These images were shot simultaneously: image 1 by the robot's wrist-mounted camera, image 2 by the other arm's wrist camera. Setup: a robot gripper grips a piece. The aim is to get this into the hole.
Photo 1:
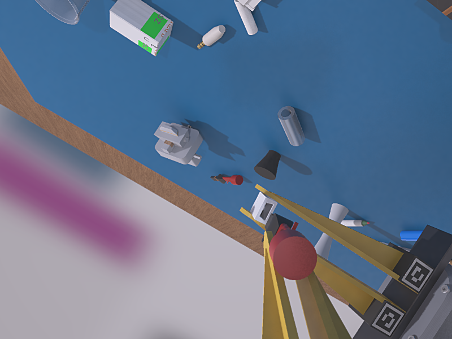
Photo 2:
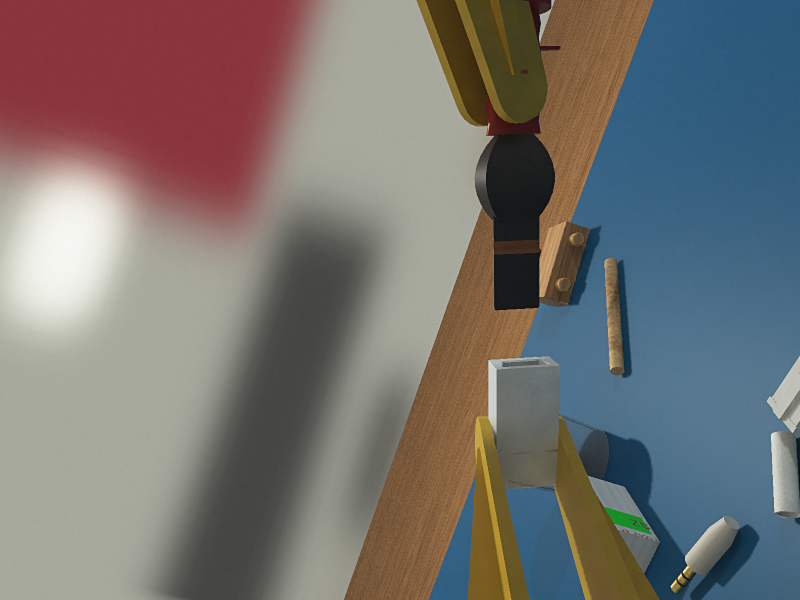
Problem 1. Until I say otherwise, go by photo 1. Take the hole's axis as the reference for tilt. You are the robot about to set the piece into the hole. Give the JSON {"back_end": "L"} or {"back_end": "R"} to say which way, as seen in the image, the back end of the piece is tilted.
{"back_end": "L"}
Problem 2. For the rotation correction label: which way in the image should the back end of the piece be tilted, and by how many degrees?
Right, 2°
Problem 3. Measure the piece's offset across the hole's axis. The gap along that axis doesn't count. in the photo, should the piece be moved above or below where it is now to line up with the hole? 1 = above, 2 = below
1
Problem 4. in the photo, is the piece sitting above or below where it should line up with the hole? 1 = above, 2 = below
2
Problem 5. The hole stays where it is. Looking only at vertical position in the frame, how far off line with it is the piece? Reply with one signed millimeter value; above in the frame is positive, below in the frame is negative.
-2.8 mm
